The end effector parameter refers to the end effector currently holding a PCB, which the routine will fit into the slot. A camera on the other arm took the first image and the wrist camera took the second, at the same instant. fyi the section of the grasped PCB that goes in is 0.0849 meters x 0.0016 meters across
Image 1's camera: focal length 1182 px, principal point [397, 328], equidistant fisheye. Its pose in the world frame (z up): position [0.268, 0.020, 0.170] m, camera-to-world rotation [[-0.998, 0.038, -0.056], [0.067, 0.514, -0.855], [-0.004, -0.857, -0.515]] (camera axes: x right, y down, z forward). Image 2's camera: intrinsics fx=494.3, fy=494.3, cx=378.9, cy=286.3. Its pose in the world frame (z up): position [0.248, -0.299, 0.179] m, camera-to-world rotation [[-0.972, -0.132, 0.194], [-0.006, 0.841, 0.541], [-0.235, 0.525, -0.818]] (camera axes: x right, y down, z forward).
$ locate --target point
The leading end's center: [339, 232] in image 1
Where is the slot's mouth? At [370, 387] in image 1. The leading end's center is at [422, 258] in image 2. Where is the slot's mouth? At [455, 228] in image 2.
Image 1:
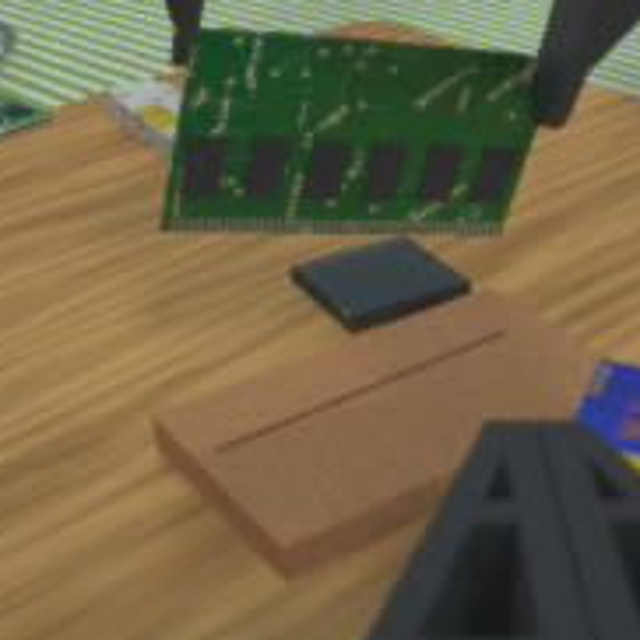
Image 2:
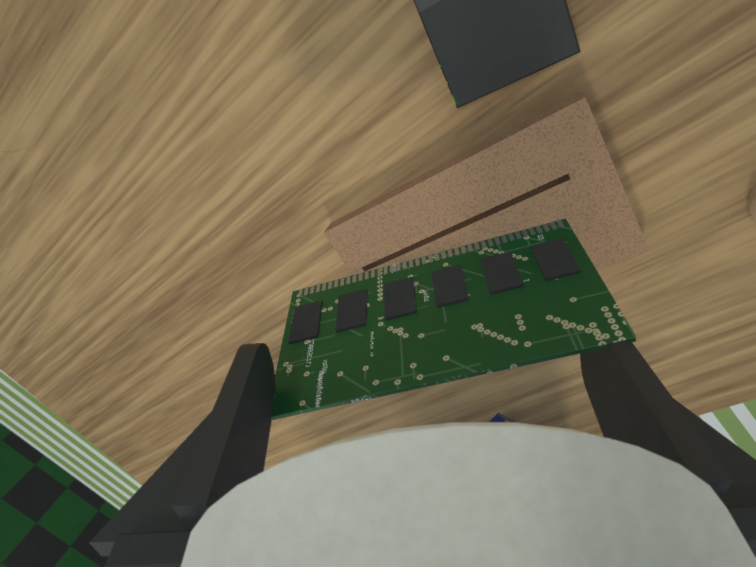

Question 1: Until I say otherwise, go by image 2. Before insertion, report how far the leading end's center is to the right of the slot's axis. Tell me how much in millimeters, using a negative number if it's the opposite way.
-7.5
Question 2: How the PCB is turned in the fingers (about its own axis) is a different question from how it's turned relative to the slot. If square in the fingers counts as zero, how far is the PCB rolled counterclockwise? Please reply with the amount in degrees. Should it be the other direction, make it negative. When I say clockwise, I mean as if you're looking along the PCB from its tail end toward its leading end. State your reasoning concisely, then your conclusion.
Across its leading end, its midline runs from [299, 291] to [558, 222]
Square in the fingers, that would run from [290, 267] to [557, 249]
So it's rolled about 14° counterclockwise
Answer: +14
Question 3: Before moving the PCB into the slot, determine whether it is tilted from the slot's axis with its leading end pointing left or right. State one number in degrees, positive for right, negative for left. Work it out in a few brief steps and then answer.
Leading end at [422, 258]
30 mm back along its center line: [431, 325]
If it were straight, that would be at [403, 315]
The difference has a component of 30.0 px right
At about 3.95 px/mm, that's 30.0 / 3.95 = 7.6 mm
Its tail end leans asin(7.6 / 30) = 15° that way, so its leading end points left
Answer: -15
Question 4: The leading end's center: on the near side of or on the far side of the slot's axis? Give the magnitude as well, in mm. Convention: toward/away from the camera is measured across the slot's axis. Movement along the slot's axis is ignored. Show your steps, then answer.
Image 2: leading end at [422, 258], slot at [455, 228]
Image 1: leading end at [339, 232], slot at [370, 387]
Let g be the gap along the axis, d the offset away from image 2's camera, and s the offset to the right in image 2
s ≈ -7.5 mm
In image 2 it looks 11.1 mm out along the axis: 0.44 g + 0.9 d + 0.04 s = 11.1
In image 1 it looks 36.1 mm out along the axis: 0.83 g - 0.55 d - 0.08 s = 36.1
Solving: g = 38.6 mm, d = -6.2 mm
Answer: Near side, 6.2 mm
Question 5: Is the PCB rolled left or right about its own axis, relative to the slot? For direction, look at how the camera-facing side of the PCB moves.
Right
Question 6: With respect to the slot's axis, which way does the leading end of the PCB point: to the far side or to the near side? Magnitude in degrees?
Near side, 3°
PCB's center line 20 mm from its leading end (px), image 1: [358, 157]
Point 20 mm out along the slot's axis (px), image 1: [369, 316]
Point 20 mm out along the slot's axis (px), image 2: [448, 253]
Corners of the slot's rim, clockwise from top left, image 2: [364, 266], [563, 175], [566, 181], [367, 270]
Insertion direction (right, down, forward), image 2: [0.23, -0.52, 0.82]
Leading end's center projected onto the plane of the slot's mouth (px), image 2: [439, 208]
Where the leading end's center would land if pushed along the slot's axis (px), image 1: [343, 372]
